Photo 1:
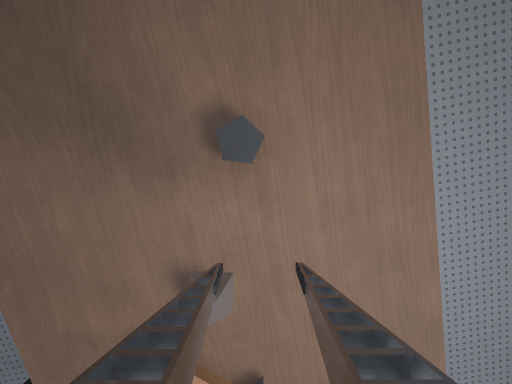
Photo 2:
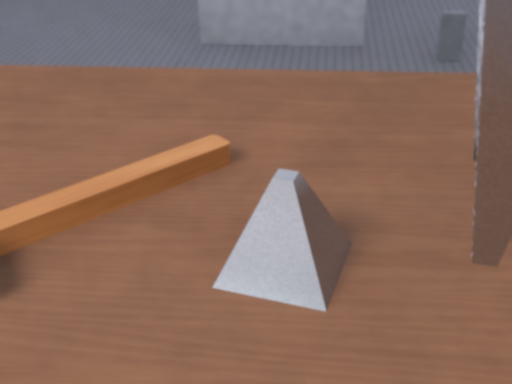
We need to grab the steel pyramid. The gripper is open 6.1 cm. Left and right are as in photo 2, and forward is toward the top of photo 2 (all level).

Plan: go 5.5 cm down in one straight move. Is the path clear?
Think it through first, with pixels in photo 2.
Path of the gripper's tip: (483, 202) to (461, 324)
Height above the table: 9.0 cm to 3.5 cm
Nothing is in the way.
Answer: Yes
